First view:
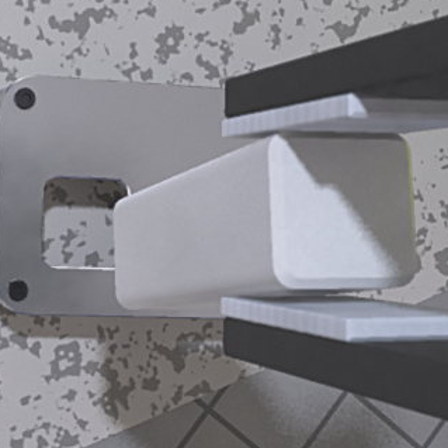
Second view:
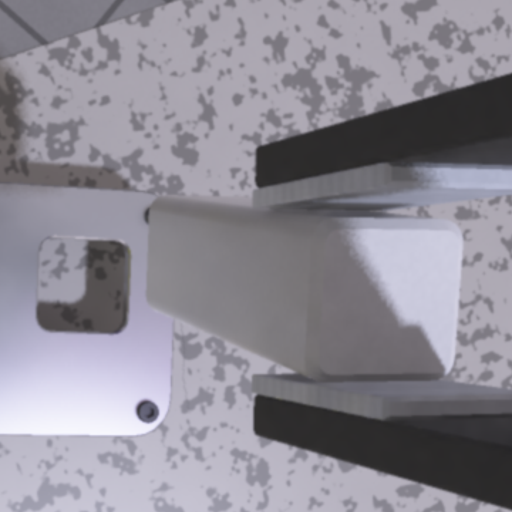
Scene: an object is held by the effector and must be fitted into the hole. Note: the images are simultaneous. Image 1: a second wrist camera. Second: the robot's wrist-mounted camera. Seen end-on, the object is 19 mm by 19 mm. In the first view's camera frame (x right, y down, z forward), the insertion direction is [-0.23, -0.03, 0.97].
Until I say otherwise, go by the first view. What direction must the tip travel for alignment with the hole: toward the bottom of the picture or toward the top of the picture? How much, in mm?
5.1 mm up
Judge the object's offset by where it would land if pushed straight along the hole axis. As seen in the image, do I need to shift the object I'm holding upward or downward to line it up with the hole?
upward
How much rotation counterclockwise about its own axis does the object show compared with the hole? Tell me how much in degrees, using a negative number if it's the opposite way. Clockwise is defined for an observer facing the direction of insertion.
+2
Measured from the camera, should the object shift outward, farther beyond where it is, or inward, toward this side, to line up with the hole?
Outward
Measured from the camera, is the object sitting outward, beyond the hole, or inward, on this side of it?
Inward
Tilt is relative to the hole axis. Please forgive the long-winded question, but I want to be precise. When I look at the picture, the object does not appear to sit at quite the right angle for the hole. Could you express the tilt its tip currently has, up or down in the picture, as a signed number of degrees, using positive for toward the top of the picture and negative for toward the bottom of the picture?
-7°
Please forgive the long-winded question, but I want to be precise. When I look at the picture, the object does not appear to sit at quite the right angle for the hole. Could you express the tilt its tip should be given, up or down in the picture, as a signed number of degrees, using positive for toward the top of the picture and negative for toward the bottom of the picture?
+7°
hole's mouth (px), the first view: (85,222)
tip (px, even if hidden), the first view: (165,253)
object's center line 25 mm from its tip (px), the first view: (222,239)
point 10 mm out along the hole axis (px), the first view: (98,223)
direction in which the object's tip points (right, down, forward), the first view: [-0.24, 0.09, 0.97]
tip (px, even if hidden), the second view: (200,253)
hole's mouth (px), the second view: (83,285)
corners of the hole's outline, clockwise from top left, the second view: (40,236), (130,241), (126,333), (36,330)
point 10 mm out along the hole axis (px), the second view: (96,285)
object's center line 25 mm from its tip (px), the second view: (259,268)
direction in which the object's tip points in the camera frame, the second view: [-0.23, -0.14, 0.96]
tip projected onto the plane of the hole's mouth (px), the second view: (99,262)
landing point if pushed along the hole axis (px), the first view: (70,245)
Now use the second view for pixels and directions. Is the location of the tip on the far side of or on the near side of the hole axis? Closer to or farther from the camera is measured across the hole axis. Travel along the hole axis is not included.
far side
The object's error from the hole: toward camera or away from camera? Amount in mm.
Away from camera, 3.7 mm.
